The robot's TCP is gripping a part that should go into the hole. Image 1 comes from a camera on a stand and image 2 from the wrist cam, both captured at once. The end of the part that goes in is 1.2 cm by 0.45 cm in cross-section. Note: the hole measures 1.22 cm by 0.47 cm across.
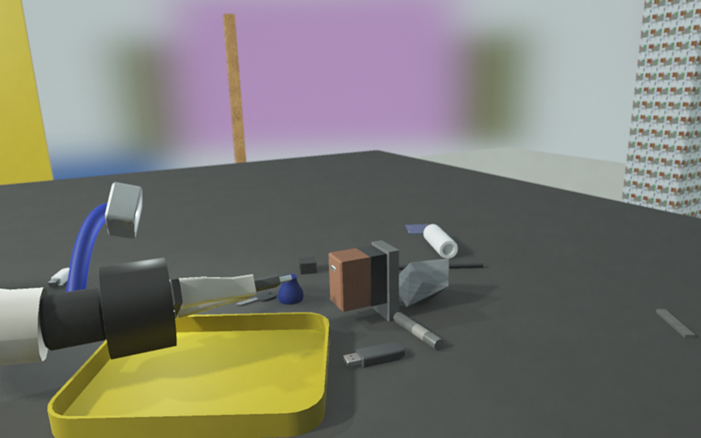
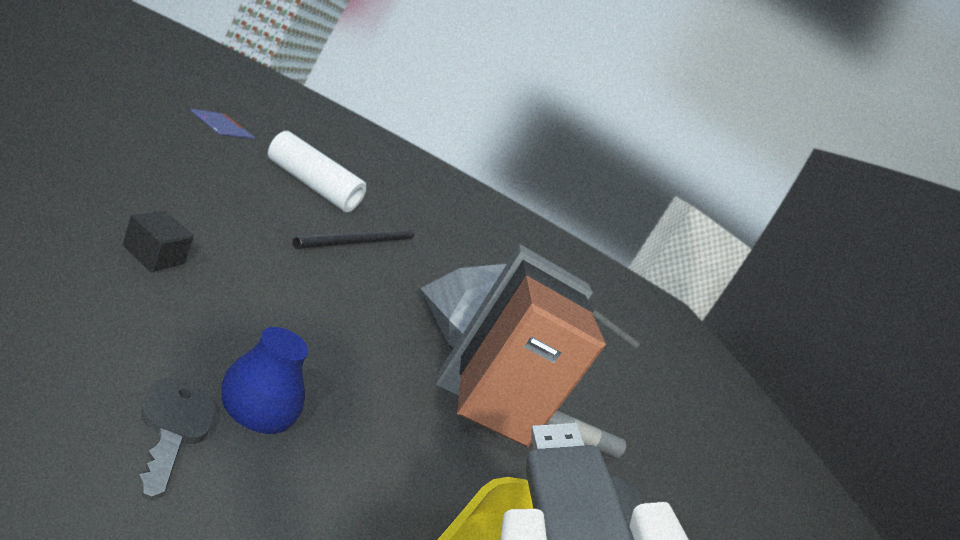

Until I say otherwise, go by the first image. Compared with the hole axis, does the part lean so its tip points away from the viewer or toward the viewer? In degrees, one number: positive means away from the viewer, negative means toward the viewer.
5
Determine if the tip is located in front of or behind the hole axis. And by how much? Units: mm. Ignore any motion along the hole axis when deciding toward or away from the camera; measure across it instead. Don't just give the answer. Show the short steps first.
The first image: tip at (289, 278), hole at (333, 268)
The second image: tip at (553, 430), hole at (542, 349)
Let g be the gap along the axis, d the offset away from the first image's camera, and s the offset downward in the first image
s ≈ 2.1 mm
In the first image it looks 40.9 mm out along the axis: 0.94 g + 0.35 d = 40.9
In the second image it looks -1.2 mm across the axis (right is positive): -0.93 d - 0.36 s = -1.2
Solving: g = 43.3 mm, d = 0.5 mm
Final answer: behind, 0.5 mm
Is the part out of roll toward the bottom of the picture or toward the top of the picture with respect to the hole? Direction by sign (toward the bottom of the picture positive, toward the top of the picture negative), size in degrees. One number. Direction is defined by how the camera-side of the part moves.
-30
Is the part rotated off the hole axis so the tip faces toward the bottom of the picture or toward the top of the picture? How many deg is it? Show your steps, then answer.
Tip at (289, 278)
30 mm back along its center line: (258, 285)
If it were straight, that would be at (257, 284)
The difference has a component of 1.3 px toward the bottom of the picture
At about 1.13 px/mm, that's 1.3 / 1.13 = 1.2 mm
Its back end leans asin(1.2 / 30) = 2° that way, so its tip points toward the top of the picture
Final answer: up, 2 degrees
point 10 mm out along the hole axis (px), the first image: (323, 270)
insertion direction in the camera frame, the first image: [0.91, -0.13, 0.39]
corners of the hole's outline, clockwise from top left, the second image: (531, 336), (561, 352), (554, 363), (523, 347)
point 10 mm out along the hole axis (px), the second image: (545, 364)
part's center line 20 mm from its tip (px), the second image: (569, 482)
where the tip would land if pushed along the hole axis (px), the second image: (540, 355)
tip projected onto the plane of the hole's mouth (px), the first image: (333, 270)
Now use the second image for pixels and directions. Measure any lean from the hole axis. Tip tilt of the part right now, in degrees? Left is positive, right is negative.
+4°
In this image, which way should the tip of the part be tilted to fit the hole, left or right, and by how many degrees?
Right, 4 degrees
